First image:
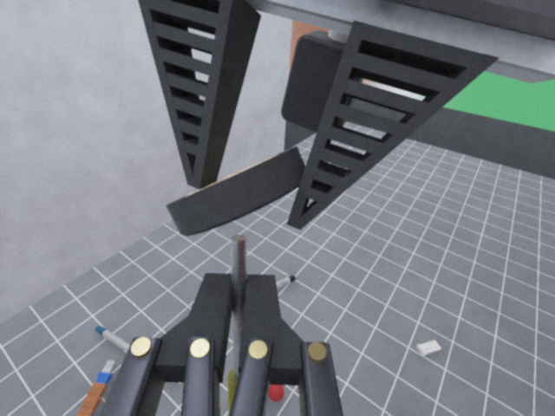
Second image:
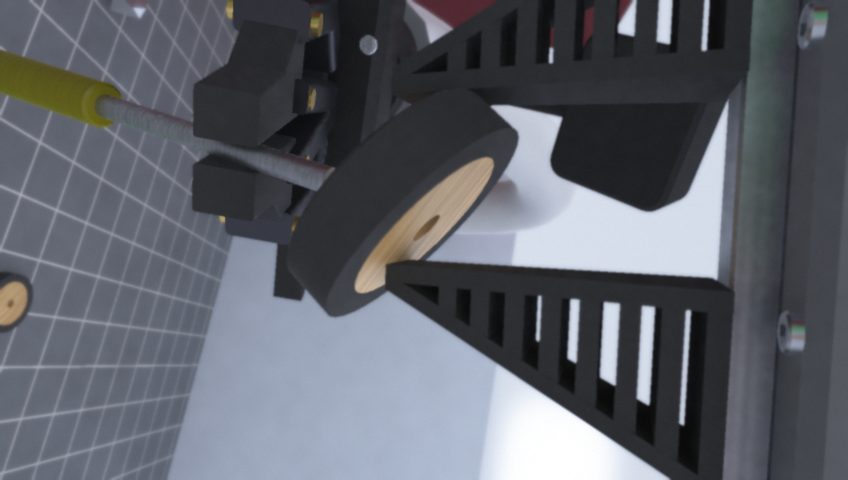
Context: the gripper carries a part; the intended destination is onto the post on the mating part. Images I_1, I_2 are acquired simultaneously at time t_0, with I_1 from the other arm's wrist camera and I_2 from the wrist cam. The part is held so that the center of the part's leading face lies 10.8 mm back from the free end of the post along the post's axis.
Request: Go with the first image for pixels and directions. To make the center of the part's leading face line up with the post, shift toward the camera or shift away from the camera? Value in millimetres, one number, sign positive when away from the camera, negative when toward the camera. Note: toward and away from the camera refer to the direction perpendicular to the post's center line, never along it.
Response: 0.0
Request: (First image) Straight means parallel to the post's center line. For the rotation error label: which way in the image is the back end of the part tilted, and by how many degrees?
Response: Left, 24.5°
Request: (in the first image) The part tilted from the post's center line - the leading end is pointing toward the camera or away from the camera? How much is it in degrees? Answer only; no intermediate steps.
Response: toward, 10.0°
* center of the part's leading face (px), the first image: (246, 204)
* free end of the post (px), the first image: (238, 237)
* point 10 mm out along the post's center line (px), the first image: (238, 206)
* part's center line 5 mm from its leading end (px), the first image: (238, 188)
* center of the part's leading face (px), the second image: (386, 187)
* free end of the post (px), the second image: (330, 181)
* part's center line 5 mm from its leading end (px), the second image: (407, 208)
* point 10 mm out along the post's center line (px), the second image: (381, 198)
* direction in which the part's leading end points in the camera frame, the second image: [-0.68, -0.70, 0.20]
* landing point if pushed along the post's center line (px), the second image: (330, 168)
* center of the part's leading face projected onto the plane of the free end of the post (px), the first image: (246, 237)
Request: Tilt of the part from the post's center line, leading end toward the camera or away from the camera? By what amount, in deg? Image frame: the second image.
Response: toward, 3.0°
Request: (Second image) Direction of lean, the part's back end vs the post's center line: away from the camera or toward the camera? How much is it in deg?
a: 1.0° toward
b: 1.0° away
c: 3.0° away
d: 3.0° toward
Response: c
